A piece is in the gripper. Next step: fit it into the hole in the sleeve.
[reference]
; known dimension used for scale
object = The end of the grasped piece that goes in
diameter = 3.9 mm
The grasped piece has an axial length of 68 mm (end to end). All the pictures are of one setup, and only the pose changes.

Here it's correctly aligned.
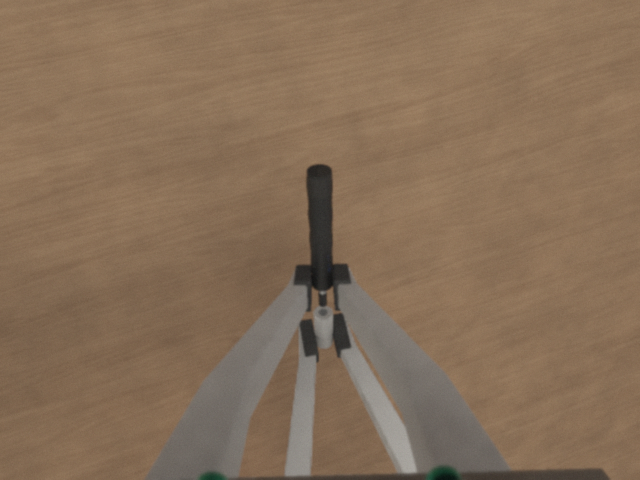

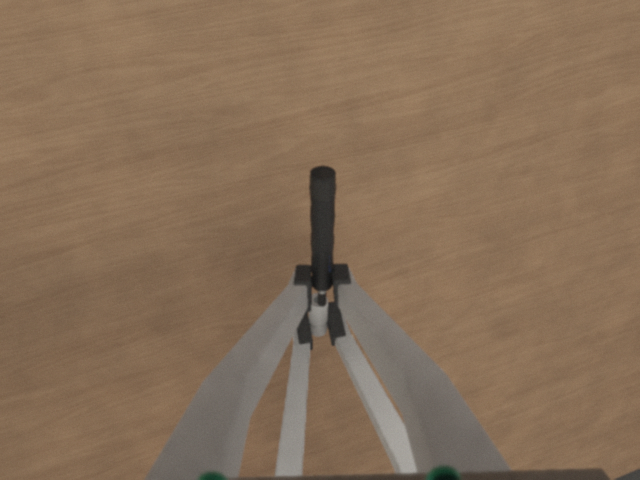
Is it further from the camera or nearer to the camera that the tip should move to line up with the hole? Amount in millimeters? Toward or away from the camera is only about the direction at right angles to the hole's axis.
further, 2.2 mm
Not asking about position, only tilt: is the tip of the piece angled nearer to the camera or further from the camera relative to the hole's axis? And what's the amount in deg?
0°
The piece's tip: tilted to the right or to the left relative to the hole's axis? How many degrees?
0°

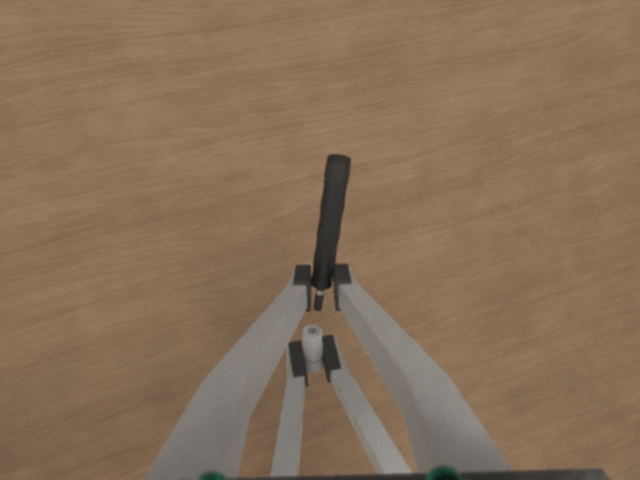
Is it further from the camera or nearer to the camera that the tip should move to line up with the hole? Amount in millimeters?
nearer, 0.8 mm
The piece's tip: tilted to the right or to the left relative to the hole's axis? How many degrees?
left, 8°

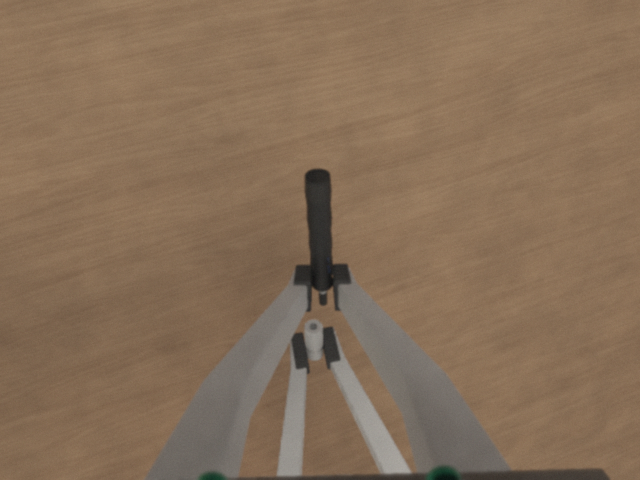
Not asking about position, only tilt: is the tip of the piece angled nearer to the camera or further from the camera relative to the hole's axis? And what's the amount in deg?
further, 3°
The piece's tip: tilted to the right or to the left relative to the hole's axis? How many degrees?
right, 1°

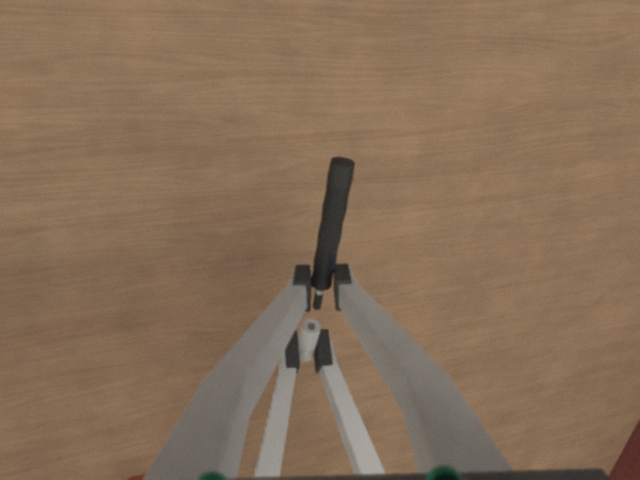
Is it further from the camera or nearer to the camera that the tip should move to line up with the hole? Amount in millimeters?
nearer, 1.3 mm
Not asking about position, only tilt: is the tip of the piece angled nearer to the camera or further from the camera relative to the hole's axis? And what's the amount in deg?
nearer, 7°
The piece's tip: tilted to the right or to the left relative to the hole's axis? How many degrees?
right, 4°

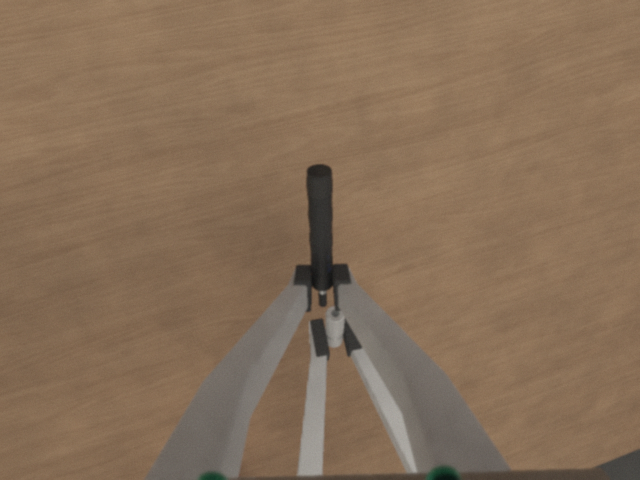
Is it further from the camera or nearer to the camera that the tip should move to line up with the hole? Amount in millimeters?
nearer, 0.5 mm
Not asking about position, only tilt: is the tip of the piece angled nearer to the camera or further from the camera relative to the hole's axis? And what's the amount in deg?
nearer, 4°
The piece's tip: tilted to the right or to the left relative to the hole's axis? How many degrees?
right, 2°

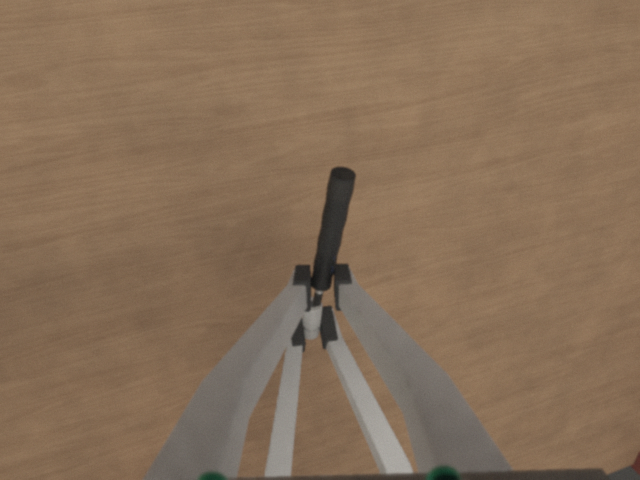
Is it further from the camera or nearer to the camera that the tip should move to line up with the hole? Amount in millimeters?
further, 4.0 mm
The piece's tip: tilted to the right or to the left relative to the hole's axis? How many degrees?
left, 4°

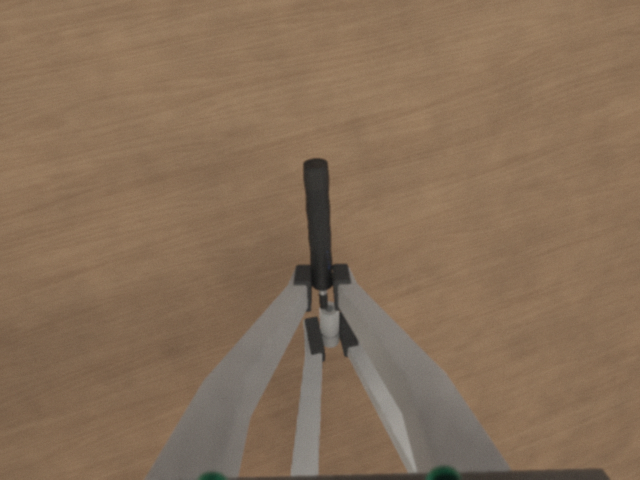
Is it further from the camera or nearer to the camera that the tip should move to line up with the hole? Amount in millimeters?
nearer, 0.1 mm
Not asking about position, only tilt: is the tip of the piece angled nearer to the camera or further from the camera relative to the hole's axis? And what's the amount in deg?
nearer, 3°
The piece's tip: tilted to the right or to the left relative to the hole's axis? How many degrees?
right, 1°
